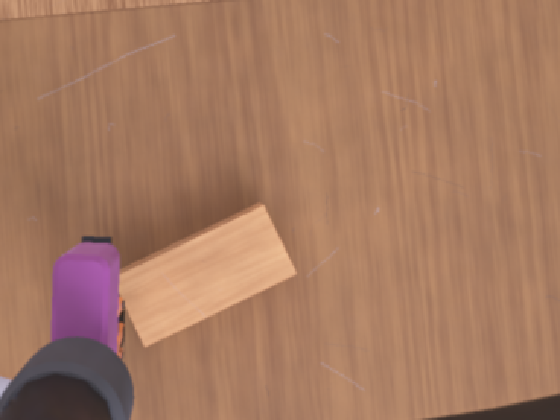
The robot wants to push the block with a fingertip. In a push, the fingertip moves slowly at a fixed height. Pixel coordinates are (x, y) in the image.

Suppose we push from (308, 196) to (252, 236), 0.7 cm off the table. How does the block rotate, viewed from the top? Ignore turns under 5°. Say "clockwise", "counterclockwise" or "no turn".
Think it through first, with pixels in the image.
In the image, it goes mostly left.
The center of mass is at (204, 272).
The push's line passes through the center of mass.
Pushing left, through the center of mass, slides it with almost no turn.
Answer: no turn
